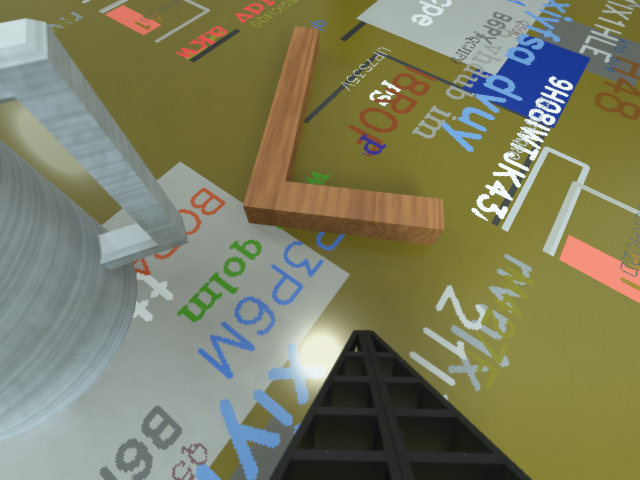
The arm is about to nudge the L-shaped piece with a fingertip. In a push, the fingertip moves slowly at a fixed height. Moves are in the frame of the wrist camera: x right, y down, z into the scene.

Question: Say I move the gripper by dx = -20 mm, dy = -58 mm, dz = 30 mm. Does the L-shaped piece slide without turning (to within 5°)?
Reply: Yes.
